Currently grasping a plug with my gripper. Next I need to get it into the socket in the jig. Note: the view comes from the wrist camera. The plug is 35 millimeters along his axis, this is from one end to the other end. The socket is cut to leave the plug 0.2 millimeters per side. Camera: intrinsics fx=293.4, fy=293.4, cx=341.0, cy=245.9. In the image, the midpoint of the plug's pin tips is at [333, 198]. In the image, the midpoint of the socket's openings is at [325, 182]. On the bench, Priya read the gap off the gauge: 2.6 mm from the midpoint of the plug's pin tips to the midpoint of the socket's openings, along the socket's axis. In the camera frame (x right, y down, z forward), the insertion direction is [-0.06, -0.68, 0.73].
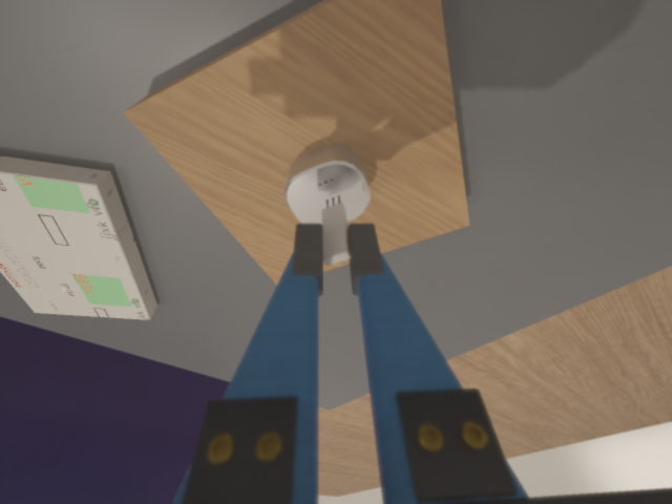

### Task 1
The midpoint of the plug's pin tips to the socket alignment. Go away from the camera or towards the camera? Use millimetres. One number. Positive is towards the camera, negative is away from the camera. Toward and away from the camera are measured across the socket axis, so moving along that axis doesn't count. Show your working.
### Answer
Tip at [333, 198], socket at [325, 182]
Gap along the axis ≈ 2.6 mm
Pushed straight in, it lands at [332, 194]
Its miss has a component of 12.2 px away from the camera
Scale that way ≈ 2.12 px/mm
Offset = 12.2 / 2.12 = 5.8 mm
Final answer: 5.8
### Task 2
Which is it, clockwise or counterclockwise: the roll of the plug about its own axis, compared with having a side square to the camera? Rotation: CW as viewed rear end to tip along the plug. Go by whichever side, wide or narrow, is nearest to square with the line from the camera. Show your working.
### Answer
Across its tip, its midline runs from [326, 200] to [339, 195]
Square to the camera, that would run from [326, 198] to [340, 197]
So it's rolled about 19° counterclockwise
Final answer: counterclockwise
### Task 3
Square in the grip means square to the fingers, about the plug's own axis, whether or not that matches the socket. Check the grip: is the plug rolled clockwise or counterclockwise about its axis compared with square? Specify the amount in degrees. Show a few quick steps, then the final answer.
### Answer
Across its tip, its midline runs from [326, 200] to [339, 195]
Square in the fingers, that would run from [325, 198] to [340, 198]
So it's rolled about 23° counterclockwise
Final answer: counterclockwise, 23°
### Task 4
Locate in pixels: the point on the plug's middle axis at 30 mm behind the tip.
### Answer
[336, 248]
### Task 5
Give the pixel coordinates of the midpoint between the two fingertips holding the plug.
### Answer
[335, 234]
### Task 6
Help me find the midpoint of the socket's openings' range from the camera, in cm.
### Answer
12.1 cm
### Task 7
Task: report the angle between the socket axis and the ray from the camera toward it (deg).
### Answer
31°
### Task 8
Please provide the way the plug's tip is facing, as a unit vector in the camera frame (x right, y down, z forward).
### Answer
[-0.06, -0.68, 0.73]
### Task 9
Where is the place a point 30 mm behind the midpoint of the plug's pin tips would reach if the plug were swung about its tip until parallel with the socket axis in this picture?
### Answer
[336, 248]
